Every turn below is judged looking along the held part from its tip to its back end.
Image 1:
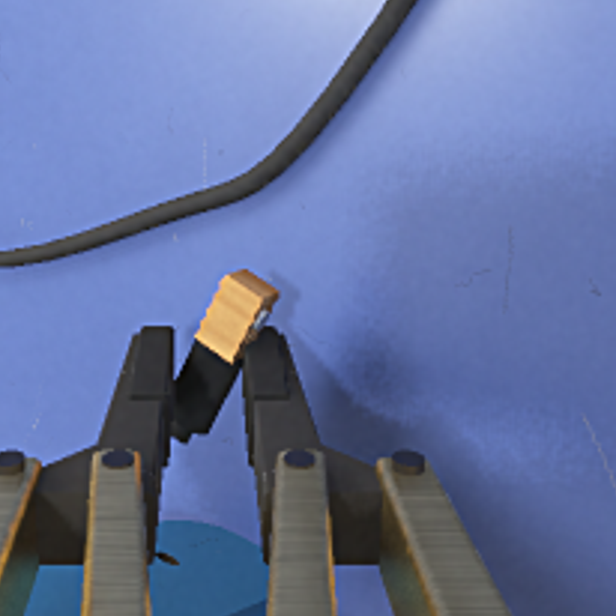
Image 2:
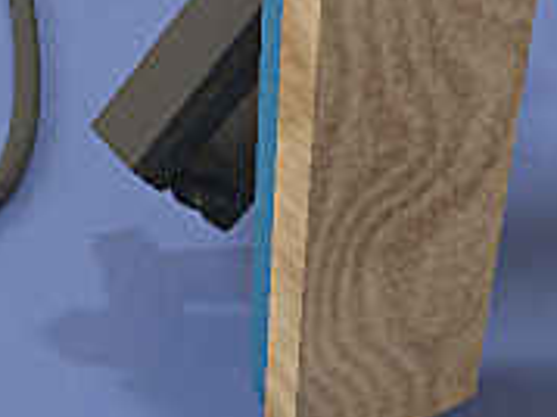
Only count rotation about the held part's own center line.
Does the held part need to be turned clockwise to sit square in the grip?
Yes
